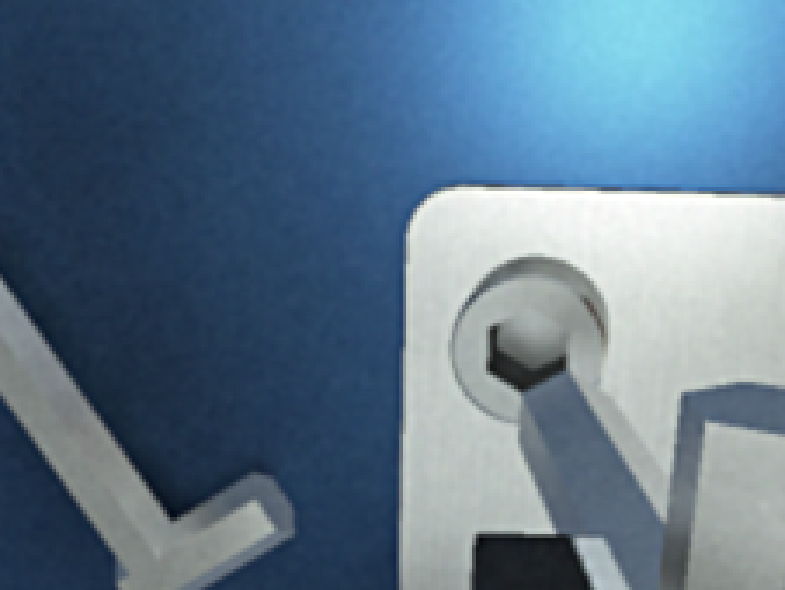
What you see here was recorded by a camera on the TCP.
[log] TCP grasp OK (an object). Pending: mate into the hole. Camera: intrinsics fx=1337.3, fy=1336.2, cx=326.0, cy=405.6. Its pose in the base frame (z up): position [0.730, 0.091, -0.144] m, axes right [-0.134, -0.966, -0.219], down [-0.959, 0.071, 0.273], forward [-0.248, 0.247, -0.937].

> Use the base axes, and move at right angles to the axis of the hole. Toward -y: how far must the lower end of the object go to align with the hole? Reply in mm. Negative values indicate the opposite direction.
-4.7
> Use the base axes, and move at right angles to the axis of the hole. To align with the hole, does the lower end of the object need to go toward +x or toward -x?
+x
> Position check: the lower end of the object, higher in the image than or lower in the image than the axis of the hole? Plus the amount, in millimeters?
Lower, 0.4 mm
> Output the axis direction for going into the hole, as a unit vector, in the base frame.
[0.00, 0.00, -1.00]
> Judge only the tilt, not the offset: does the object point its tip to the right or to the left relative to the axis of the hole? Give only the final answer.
Left
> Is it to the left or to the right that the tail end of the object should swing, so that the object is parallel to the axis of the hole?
Left
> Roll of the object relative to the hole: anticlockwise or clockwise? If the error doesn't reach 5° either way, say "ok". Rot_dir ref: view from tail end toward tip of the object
ok
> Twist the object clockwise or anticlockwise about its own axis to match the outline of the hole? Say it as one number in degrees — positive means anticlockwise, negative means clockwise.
2
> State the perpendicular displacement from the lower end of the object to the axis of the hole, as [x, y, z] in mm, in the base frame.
[1.0, 4.7, 0.0]
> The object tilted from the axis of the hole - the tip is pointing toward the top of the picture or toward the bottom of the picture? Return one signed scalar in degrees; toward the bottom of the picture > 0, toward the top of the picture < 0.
-2
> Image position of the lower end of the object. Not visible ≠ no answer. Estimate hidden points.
(562, 417)
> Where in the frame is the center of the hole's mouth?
(527, 352)
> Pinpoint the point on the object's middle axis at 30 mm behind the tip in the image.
(642, 562)
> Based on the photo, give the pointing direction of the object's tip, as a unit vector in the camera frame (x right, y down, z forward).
[-0.01, -0.31, 0.95]
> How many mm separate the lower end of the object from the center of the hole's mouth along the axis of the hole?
Hard to tell when looking along the axis: probably 12 to 27 mm. A side view would help.
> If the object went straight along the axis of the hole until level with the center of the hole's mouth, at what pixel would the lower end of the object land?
(574, 358)
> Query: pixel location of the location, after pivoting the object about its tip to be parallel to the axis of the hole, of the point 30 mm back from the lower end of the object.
(539, 542)
